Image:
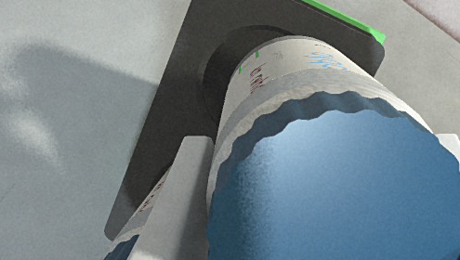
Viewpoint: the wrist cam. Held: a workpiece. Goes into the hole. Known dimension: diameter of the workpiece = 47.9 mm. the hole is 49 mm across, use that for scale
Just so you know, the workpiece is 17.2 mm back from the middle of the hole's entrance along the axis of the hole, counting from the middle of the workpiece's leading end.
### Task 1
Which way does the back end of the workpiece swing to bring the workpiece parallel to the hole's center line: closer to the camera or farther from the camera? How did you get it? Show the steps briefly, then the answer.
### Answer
Leading end at (294, 102)
50 mm back along its center line: (313, 155)
If it were straight, that would be at (283, 158)
The difference has a component of 11.1 px closer to the camera
At about 3.74 px/mm, that's 11.1 / 3.74 = 3.0 mm
Its back end leans asin(3.0 / 50) = 3° that way, so its leading end points farther from the camera
Final answer: Farther
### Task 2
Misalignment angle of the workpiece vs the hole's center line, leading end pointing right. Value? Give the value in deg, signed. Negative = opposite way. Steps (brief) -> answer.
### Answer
Leading end at (294, 102)
50 mm back along its center line: (313, 155)
If it were straight, that would be at (283, 158)
The difference has a component of 27.5 px right
At about 4.02 px/mm, that's 27.5 / 4.02 = 6.8 mm
Its back end leans asin(6.8 / 50) = 8° that way, so its leading end points left
Final answer: -8
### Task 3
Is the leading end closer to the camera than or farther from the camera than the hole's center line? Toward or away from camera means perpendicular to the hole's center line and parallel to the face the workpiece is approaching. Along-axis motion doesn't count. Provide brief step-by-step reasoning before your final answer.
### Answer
Leading end at (294, 102), hole at (261, 92)
Gap along the axis ≈ 17.2 mm
Pushed straight in, it lands at (296, 89)
Its miss has a component of 13.0 px closer to the camera
Scale that way ≈ 2.43 px/mm
Offset = 13.0 / 2.43 = 5.3 mm
Final answer: Closer
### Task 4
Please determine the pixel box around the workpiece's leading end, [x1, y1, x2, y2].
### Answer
[232, 40, 353, 158]
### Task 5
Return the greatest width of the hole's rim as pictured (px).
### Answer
123 px
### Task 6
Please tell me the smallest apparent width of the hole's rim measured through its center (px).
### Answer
117 px
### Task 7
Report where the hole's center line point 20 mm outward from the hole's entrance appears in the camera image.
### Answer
(254, 106)
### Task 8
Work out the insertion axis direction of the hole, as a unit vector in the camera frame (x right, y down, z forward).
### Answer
[0.03, -0.29, 0.96]
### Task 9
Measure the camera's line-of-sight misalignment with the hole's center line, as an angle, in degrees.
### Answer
16 degrees
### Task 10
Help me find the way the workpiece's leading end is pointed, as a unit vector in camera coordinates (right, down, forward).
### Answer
[-0.12, -0.27, 0.95]
